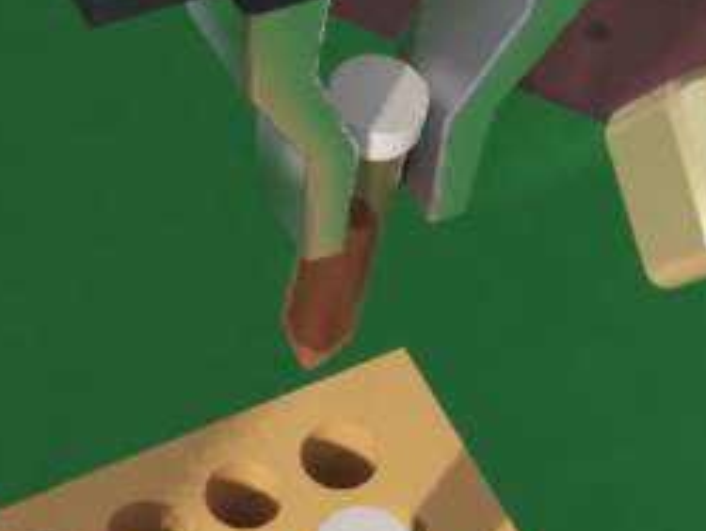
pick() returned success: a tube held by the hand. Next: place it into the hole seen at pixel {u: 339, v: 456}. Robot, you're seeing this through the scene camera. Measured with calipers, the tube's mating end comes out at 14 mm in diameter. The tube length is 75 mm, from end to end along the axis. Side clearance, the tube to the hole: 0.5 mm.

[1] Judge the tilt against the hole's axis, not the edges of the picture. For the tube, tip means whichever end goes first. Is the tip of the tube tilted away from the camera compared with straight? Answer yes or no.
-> no
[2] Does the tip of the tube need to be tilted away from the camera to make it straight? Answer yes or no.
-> yes
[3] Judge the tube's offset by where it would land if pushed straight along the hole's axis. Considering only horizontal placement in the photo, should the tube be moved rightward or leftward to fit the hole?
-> It should be moved rightward.
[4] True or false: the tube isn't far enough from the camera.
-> False
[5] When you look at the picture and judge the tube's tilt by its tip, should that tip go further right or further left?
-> The tip should go further right.
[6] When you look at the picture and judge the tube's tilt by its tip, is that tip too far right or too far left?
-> The tip is too far left.
